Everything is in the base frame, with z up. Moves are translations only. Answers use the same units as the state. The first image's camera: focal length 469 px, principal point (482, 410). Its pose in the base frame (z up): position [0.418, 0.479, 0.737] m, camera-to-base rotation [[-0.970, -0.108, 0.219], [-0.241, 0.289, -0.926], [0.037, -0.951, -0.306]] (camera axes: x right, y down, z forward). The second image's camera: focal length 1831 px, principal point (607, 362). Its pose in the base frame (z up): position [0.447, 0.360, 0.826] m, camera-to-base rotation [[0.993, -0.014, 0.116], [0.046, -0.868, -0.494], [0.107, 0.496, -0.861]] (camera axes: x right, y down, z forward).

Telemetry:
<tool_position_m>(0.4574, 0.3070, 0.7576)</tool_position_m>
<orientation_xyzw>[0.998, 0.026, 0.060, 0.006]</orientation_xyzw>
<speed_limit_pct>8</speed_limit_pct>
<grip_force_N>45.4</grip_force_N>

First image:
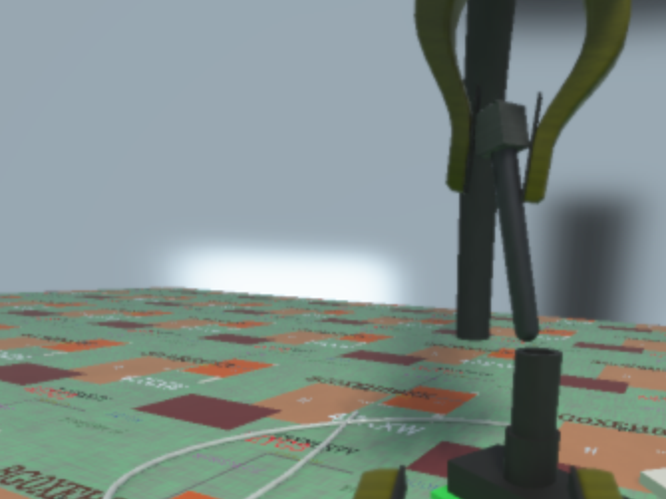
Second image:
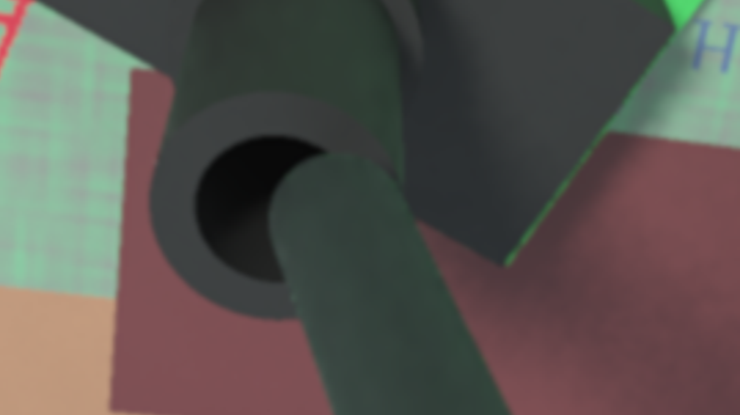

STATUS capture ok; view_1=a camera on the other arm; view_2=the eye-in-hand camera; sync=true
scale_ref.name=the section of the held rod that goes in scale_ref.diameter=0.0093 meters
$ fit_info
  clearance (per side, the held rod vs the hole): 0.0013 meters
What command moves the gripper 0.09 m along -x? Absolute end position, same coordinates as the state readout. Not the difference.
(0.3674, 0.3070, 0.7576)
